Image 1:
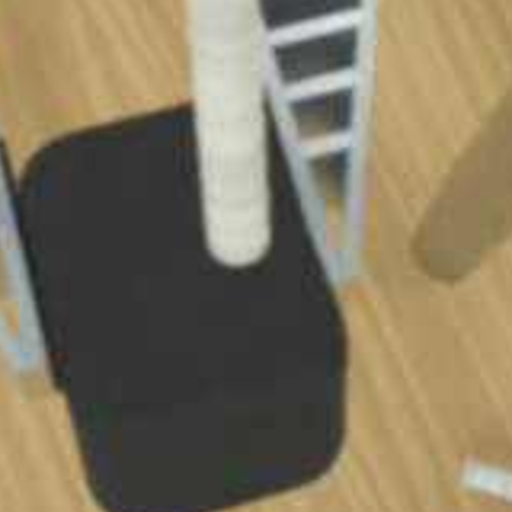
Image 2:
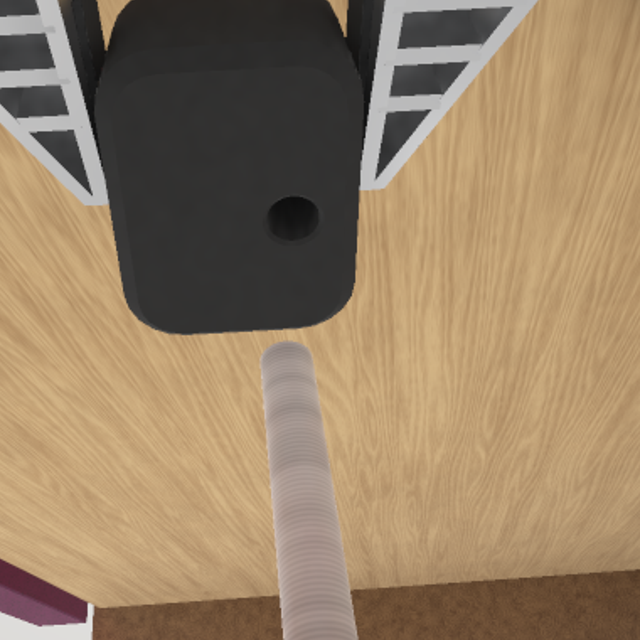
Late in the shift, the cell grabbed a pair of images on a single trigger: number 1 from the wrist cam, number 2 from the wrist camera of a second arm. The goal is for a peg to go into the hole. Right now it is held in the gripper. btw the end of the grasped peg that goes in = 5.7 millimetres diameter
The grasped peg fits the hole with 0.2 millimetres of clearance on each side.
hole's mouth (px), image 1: (238, 239)
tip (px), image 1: (238, 238)
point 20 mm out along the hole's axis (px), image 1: (230, 121)
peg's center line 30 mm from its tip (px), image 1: (224, 27)
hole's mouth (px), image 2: (293, 221)
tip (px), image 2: (286, 360)
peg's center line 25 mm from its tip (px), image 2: (312, 571)
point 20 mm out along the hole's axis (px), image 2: (312, 338)
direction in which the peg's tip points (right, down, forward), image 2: [-0.03, -0.59, 0.81]
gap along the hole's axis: 13.8 mm
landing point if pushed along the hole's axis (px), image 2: (277, 281)
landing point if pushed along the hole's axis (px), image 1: (243, 315)
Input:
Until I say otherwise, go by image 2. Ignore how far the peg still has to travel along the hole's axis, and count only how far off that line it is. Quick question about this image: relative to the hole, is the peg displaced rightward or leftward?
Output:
It's displaced leftward.
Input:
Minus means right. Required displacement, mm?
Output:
-2.9 mm
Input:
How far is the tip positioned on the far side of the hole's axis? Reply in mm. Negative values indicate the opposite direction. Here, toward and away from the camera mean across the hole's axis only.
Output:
8.4
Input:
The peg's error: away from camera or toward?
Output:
Away from the camera.
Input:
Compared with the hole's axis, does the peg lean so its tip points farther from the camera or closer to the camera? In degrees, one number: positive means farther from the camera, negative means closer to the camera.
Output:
0
